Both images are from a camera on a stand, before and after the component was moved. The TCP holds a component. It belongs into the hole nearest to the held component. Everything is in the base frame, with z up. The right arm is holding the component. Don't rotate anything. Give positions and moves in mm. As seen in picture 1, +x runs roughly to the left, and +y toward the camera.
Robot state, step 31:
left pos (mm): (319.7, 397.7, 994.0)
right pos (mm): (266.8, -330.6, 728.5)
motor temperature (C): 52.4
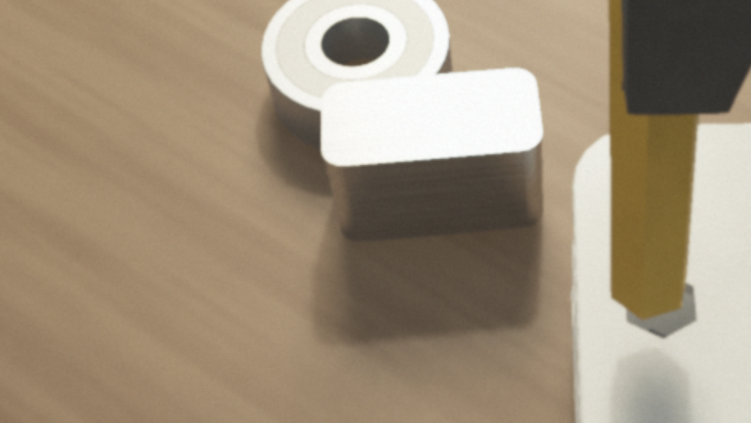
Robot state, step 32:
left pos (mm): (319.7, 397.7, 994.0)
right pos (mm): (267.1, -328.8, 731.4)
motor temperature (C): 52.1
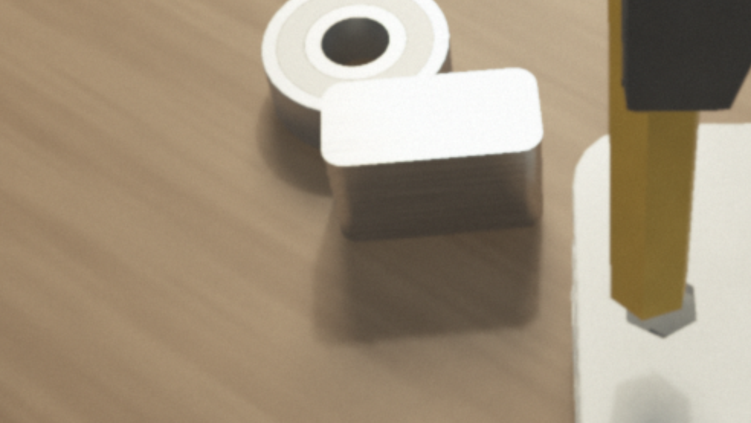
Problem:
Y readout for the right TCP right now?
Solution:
-328.8

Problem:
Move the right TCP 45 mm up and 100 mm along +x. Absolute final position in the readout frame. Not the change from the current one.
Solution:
(367.1, -328.8, 776.4)

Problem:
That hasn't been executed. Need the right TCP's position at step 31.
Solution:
(266.8, -330.6, 728.5)
